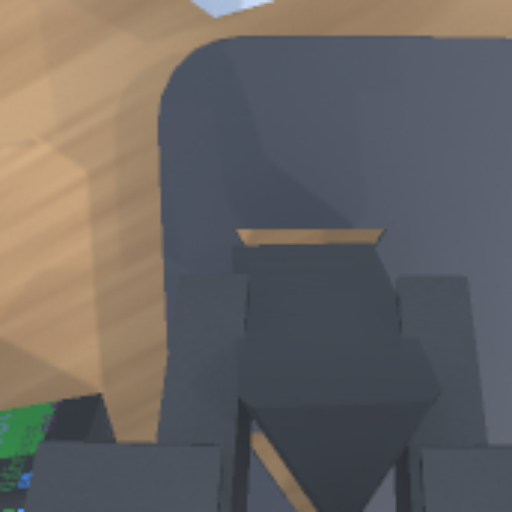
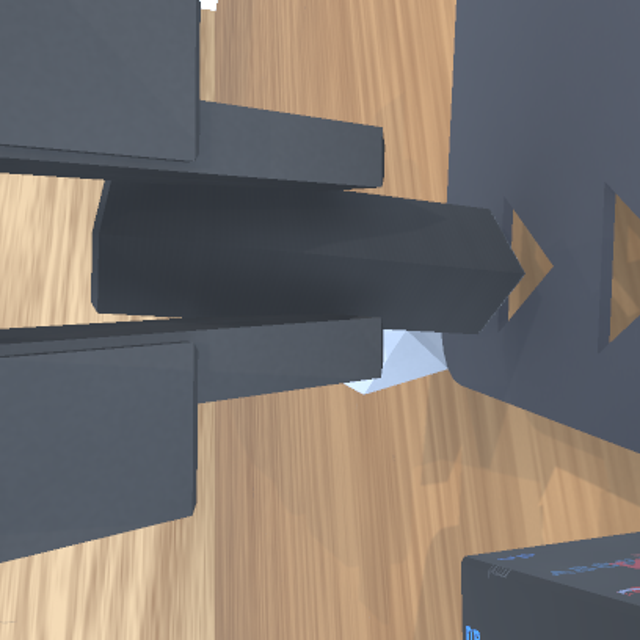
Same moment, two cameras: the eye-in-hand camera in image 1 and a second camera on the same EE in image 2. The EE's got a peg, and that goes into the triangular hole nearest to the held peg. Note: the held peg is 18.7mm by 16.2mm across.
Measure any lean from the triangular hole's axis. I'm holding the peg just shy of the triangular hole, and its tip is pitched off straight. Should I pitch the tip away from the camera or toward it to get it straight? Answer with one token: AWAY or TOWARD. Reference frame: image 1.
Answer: TOWARD
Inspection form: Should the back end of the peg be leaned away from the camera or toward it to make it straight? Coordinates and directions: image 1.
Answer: The back end should be leaned 2° away from the camera.
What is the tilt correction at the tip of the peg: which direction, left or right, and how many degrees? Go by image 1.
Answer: Right, 3°
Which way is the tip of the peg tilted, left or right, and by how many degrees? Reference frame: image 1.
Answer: Left, 3 degrees
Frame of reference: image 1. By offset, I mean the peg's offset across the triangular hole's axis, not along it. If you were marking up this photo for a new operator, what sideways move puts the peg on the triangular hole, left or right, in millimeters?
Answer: Right, 1.2 mm
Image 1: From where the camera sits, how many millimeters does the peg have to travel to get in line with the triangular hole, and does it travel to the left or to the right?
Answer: 1.2 mm, to the right
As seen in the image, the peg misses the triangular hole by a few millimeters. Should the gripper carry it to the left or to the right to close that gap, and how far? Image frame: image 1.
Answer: To the right, 1.2 mm
